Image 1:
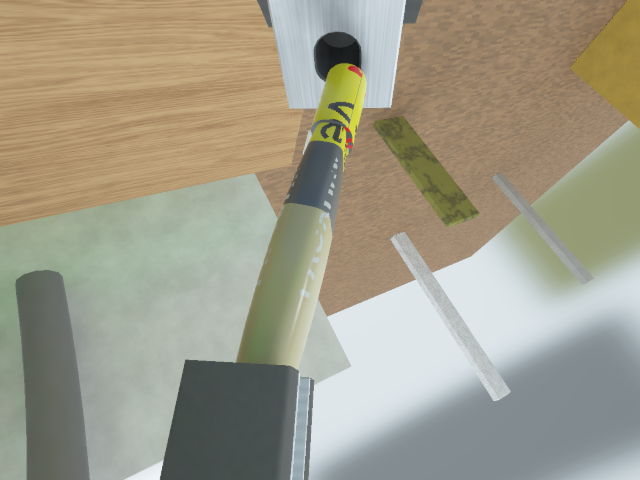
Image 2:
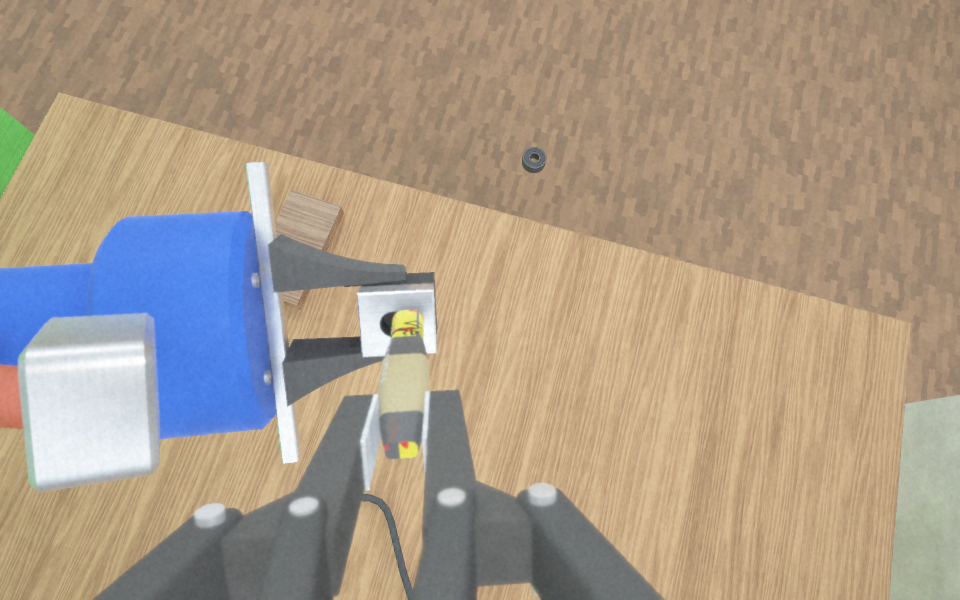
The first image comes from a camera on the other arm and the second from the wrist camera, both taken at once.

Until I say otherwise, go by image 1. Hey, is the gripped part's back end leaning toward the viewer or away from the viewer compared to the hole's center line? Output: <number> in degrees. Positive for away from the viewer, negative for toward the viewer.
2

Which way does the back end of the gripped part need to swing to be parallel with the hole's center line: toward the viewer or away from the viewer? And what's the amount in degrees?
Toward, 2 degrees

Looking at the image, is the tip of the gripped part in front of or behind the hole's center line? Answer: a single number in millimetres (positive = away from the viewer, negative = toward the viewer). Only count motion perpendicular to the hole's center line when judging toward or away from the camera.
3.9

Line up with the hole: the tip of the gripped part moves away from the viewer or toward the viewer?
Toward

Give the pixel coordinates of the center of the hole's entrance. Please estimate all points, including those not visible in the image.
(337, 60)

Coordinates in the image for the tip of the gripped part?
(347, 84)

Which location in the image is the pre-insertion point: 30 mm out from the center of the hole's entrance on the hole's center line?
(329, 198)

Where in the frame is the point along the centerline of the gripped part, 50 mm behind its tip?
(275, 339)

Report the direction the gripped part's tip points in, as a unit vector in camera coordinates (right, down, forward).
[0.24, -0.90, 0.36]

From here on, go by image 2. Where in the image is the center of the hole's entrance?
(397, 324)

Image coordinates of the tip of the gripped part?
(408, 319)

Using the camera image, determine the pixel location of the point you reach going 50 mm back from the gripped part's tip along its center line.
(403, 402)

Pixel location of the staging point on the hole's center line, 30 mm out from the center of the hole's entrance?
(389, 352)

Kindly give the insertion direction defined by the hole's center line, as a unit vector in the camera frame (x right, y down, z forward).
[-0.06, -0.23, 0.97]

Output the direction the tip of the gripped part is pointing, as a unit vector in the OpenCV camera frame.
[-0.08, -0.40, 0.91]

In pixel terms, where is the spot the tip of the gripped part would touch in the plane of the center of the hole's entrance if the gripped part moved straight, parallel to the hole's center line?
(408, 318)

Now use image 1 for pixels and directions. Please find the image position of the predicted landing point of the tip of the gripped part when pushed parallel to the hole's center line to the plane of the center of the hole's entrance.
(347, 77)
